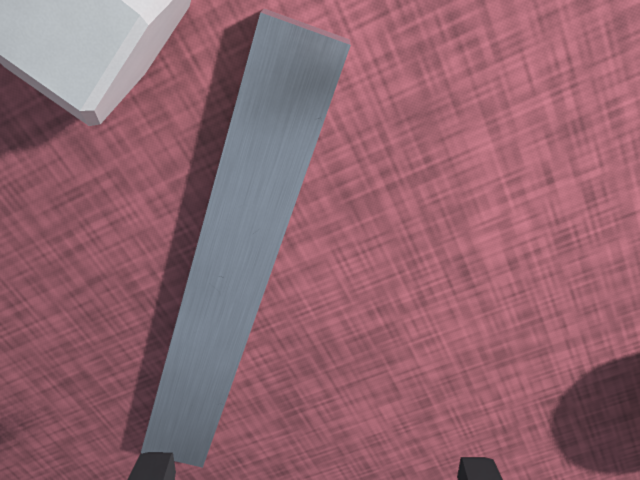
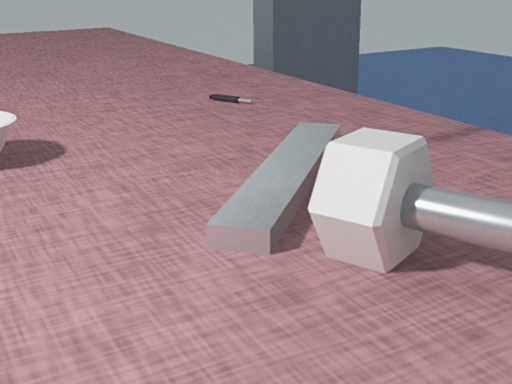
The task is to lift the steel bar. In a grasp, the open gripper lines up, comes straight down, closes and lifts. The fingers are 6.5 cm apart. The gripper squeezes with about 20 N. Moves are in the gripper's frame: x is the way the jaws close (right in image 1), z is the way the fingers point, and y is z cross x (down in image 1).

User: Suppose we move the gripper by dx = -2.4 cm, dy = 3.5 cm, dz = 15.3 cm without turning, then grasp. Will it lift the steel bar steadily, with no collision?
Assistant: No.

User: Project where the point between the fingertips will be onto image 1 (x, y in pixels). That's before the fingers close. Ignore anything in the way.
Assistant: [271, 261]

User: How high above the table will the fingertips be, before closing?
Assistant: 0.0 cm
